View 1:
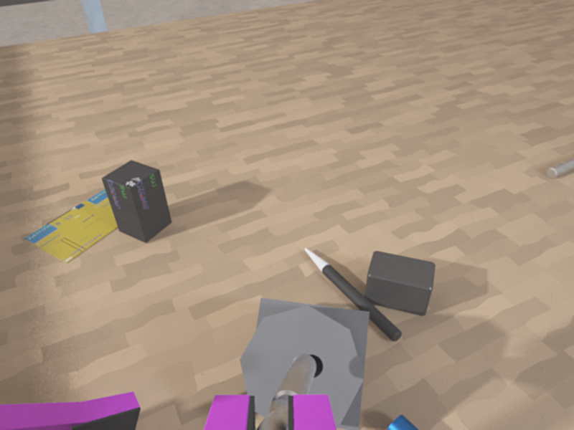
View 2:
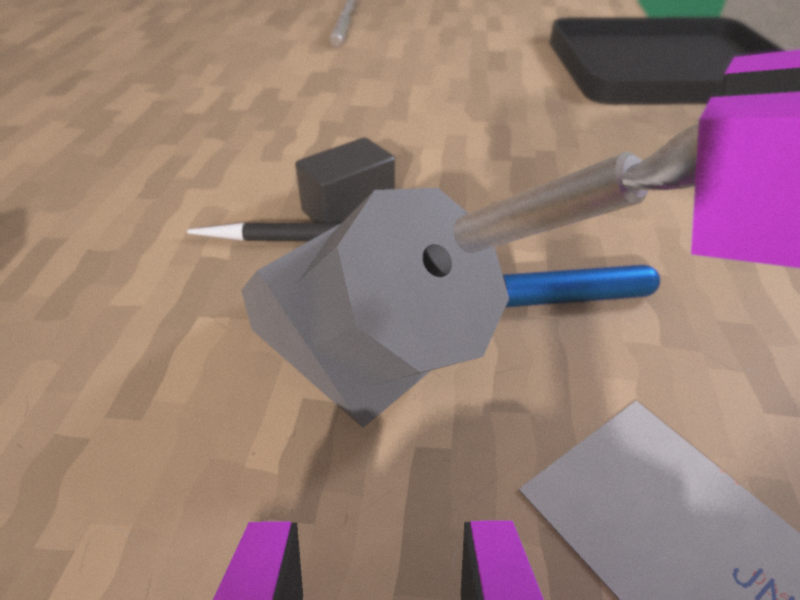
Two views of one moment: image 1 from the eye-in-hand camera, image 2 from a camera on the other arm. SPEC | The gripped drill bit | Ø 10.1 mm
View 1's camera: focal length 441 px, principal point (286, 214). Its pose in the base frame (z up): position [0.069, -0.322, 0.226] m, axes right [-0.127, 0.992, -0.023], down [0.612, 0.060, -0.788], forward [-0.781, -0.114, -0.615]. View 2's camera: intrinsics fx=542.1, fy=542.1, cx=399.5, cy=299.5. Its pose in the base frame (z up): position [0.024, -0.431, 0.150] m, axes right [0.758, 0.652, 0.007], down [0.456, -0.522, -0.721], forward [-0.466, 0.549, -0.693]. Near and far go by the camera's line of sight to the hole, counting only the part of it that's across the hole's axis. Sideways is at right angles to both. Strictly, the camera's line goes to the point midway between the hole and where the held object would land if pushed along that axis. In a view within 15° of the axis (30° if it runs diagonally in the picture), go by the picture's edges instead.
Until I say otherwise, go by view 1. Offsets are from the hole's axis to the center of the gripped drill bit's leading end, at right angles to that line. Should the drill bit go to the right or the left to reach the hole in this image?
The right
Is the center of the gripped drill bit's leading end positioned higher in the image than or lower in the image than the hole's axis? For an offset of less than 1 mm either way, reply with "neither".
Higher
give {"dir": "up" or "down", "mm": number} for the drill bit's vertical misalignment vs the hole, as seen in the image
{"dir": "up", "mm": 2.2}
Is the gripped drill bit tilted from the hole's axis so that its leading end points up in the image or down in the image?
Up
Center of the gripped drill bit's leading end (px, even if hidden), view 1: (304, 365)
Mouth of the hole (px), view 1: (311, 366)
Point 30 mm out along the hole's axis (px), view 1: (305, 374)
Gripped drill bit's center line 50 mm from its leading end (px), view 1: (286, 408)
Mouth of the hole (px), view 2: (437, 260)
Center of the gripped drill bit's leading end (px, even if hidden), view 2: (466, 235)
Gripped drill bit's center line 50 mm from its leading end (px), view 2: (638, 175)
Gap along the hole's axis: 19.1 mm
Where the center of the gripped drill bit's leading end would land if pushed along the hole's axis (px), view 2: (429, 257)
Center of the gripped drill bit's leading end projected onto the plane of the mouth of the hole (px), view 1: (308, 361)
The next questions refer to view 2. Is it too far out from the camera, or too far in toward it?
Too far in toward the camera, 1.9 mm.
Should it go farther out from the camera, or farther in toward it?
Farther out from the camera, 1.9 mm.
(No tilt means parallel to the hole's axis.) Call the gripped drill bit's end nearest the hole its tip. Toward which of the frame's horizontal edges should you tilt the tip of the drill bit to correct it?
Toward the bottom edge
